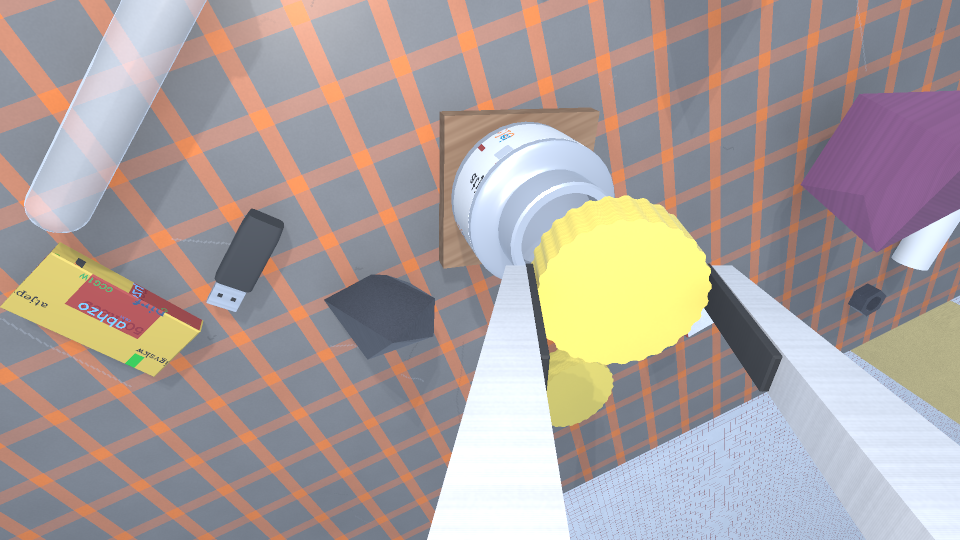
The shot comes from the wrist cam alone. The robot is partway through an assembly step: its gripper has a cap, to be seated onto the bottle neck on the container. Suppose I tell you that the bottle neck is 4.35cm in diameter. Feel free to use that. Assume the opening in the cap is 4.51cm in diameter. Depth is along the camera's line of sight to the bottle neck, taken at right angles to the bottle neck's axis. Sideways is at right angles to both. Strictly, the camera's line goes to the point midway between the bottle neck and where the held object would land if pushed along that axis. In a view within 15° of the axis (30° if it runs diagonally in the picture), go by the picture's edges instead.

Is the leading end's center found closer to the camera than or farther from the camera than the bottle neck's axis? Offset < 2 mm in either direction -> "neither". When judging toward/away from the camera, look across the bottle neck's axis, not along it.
Closer

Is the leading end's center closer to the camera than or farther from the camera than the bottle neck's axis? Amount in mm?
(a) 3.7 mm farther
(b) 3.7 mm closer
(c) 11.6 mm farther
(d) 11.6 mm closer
b

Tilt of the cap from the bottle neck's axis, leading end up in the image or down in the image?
Up

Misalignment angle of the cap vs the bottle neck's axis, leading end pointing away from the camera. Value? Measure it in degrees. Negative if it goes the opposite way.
13

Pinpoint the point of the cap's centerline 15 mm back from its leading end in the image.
[621, 296]

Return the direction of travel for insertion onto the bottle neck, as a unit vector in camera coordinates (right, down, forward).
[-0.31, -0.49, 0.82]

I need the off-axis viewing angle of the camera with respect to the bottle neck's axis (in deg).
39°

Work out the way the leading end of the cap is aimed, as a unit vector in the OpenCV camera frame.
[0.00, -0.51, 0.86]

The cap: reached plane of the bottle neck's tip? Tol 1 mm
No

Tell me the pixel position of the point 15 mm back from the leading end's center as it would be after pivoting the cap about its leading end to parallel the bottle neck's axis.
[636, 295]

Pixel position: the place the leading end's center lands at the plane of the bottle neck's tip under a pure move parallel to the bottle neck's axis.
[565, 228]
